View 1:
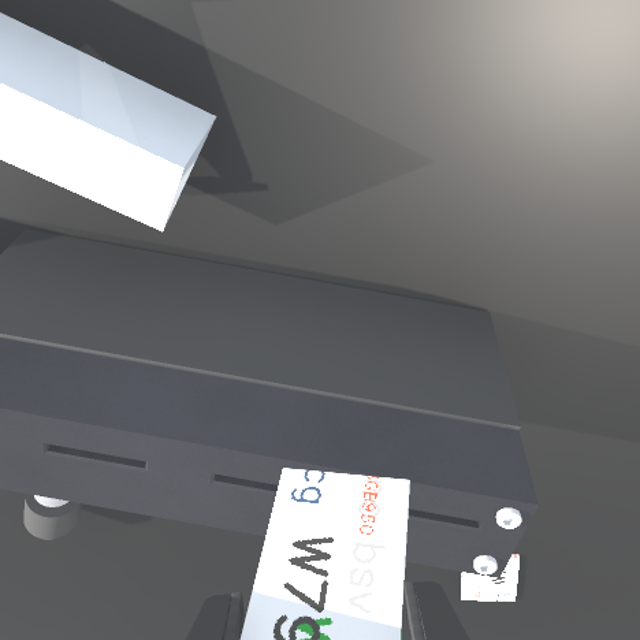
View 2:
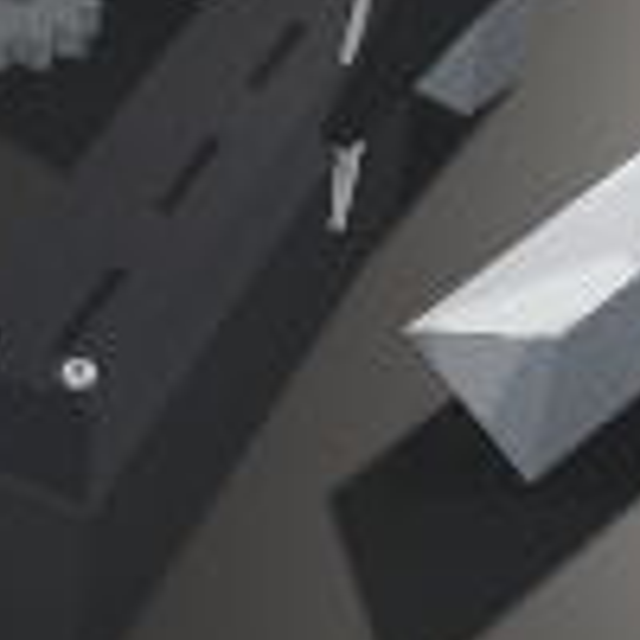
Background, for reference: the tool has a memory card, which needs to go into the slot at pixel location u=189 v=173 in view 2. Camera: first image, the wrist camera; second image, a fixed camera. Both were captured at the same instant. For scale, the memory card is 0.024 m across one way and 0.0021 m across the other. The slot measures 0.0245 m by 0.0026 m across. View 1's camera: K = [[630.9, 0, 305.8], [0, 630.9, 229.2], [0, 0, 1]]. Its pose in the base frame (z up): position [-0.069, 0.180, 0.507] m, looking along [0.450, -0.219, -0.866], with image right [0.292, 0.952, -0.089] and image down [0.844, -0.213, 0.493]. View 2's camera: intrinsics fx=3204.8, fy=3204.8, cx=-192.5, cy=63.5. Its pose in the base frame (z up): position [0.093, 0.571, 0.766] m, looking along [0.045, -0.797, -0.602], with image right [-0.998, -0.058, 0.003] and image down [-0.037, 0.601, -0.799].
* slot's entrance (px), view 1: (263, 487)
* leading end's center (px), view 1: (345, 476)
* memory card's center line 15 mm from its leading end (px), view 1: (333, 553)
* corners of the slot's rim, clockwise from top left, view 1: (213, 475), (313, 493), (312, 500), (213, 482)
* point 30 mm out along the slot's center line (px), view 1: (241, 613)
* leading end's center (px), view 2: (345, 190)
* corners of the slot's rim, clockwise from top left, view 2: (210, 133), (223, 138), (168, 213), (154, 208)
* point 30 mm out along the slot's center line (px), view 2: (202, 38)
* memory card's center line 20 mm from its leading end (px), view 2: (352, 88)
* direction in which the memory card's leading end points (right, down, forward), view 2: [0.03, 0.86, 0.51]
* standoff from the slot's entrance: 2.0 cm
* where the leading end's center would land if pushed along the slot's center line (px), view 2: (333, 280)
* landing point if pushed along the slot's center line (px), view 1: (348, 400)
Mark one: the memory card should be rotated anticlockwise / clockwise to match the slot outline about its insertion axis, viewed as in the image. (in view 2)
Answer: clockwise
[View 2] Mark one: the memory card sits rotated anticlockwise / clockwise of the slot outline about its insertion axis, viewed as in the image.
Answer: anticlockwise
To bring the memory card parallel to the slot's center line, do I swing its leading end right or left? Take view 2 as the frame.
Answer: left
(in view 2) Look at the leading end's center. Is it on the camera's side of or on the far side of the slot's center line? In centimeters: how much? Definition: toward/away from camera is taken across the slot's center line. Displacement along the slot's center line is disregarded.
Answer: 2.5 cm to the camera's side
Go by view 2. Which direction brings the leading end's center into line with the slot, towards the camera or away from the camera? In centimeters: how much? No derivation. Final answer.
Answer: 2.5 cm away
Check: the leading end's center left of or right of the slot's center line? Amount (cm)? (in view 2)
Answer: 2.7 cm right
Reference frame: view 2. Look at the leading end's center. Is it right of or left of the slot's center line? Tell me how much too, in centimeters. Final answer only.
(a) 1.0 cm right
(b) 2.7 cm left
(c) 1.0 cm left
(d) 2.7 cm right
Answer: d
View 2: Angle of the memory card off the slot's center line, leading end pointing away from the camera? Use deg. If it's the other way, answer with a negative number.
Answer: -6
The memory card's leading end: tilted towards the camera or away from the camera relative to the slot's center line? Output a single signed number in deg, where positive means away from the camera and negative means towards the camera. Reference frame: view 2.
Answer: -6
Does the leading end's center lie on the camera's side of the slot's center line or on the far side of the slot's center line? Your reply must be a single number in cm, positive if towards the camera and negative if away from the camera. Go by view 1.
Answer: 3.2
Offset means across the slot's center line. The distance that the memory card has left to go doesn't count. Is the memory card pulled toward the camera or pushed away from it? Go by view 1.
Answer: pulled
